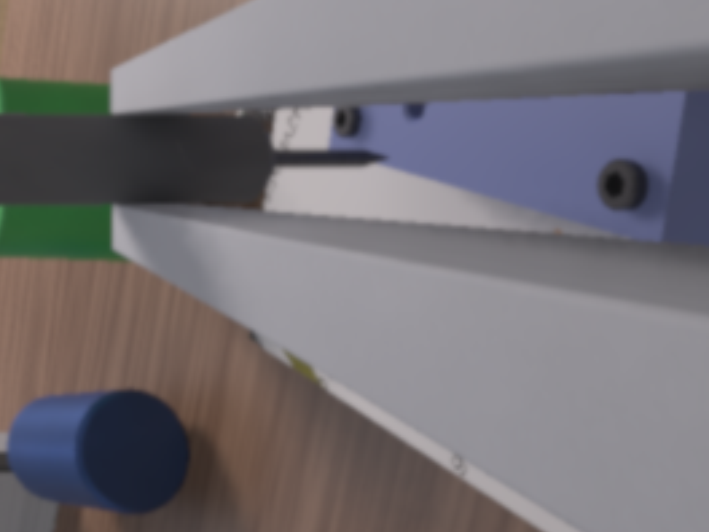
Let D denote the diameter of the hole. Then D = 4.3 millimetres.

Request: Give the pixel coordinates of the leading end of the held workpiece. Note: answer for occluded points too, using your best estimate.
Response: (387, 157)
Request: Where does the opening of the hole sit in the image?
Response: (414, 104)
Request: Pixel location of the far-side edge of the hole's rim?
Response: (404, 104)
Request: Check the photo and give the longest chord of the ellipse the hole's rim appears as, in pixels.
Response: 31
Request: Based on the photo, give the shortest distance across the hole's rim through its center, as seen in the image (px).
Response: 19
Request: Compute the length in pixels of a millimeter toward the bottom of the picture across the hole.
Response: 7.2
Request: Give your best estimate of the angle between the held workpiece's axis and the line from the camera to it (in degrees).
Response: 55
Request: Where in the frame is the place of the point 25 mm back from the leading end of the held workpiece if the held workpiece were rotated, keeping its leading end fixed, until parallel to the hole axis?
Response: (209, 148)
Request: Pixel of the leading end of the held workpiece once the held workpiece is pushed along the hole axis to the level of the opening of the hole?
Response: (453, 161)
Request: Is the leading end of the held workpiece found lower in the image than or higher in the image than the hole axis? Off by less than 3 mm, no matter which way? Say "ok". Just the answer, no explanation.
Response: Lower
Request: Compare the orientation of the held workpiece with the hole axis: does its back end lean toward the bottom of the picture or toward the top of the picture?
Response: Down
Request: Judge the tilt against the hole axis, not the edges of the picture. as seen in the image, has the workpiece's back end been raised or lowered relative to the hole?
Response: it's been lowered.
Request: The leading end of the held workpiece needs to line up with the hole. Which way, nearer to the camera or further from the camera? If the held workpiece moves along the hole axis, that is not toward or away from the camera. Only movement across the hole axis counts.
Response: Further
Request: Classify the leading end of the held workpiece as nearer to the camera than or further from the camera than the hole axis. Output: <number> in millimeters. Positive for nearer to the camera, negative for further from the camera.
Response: 9.4
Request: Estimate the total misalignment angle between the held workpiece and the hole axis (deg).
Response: 4
